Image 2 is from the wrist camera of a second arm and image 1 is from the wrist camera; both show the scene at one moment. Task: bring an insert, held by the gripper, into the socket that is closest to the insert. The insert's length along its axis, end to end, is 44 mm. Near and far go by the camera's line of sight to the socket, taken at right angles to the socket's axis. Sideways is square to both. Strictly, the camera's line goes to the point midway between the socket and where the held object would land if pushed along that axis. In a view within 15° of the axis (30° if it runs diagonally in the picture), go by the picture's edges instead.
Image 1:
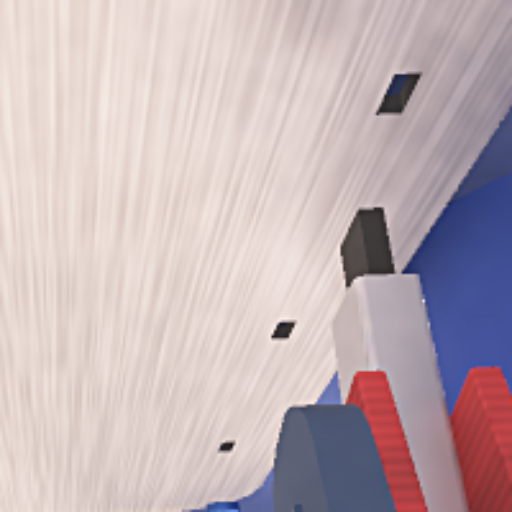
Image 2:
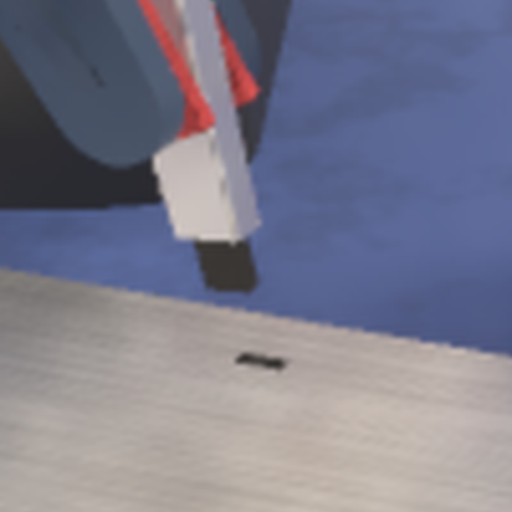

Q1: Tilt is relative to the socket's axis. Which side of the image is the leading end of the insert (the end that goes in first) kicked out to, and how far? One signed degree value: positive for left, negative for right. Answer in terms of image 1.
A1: 3°
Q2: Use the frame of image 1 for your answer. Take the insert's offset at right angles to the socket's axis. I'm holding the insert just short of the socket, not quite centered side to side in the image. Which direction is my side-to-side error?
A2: Leftward.
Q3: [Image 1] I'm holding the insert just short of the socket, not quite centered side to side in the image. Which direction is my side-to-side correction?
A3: Rightward.
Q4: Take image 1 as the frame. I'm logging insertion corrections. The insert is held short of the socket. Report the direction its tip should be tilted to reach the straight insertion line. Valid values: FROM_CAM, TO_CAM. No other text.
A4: TO_CAM
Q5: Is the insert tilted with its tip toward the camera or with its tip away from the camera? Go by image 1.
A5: It's tilted 6° with its tip away from the camera.
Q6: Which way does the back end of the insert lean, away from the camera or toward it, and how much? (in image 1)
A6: Toward the camera, 6 degrees.
